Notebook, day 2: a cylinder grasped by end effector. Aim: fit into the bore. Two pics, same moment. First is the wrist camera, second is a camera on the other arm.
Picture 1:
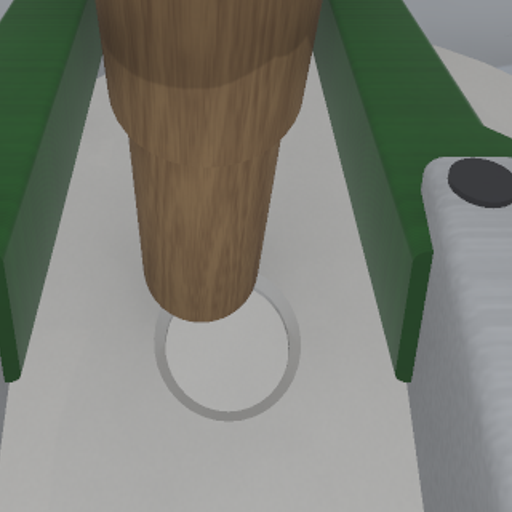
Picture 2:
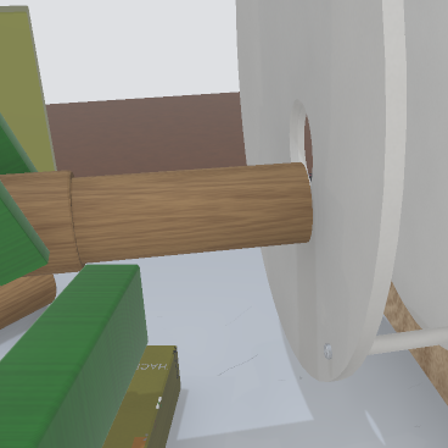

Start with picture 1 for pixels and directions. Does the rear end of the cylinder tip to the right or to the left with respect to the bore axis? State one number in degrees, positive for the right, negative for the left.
1.0
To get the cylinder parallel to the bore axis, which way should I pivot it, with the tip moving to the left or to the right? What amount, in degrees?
right, 1.0 degrees
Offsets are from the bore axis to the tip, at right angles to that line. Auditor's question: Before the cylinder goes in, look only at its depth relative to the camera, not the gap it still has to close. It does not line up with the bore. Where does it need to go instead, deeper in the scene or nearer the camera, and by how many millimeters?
Nearer the camera, 14.1 mm
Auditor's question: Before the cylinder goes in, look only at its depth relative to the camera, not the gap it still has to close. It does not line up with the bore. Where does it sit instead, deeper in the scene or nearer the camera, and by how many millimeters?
Deeper in the scene, 14.1 mm
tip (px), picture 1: (200, 262)
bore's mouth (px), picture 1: (227, 338)
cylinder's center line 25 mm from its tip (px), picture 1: (202, 205)
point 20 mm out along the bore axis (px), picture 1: (229, 299)
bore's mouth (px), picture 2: (300, 149)
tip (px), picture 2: (303, 202)
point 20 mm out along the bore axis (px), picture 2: (230, 154)
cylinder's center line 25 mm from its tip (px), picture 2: (216, 209)
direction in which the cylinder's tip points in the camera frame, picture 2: [0.97, -0.11, 0.21]
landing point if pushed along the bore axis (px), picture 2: (304, 202)
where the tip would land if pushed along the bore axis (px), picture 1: (201, 263)
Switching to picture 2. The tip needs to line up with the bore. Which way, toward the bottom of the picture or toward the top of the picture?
up
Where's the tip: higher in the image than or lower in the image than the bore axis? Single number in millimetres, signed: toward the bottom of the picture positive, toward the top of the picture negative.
15.1
